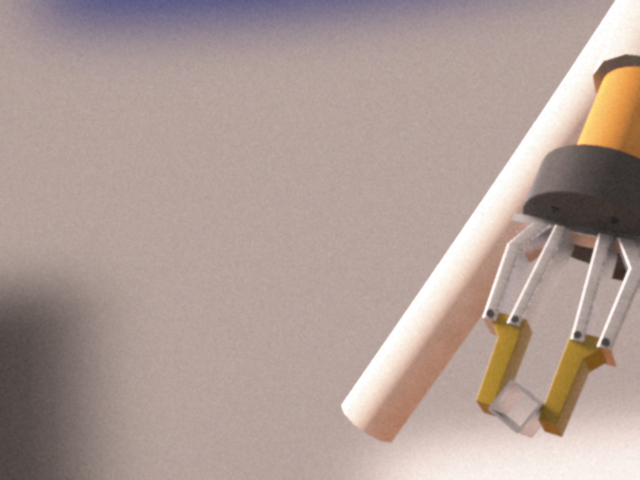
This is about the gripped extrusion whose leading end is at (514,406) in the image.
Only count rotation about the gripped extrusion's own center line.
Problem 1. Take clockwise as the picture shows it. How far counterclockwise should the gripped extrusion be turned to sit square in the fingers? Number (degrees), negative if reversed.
22
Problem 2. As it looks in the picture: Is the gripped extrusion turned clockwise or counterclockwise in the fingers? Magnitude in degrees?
22 deg clockwise
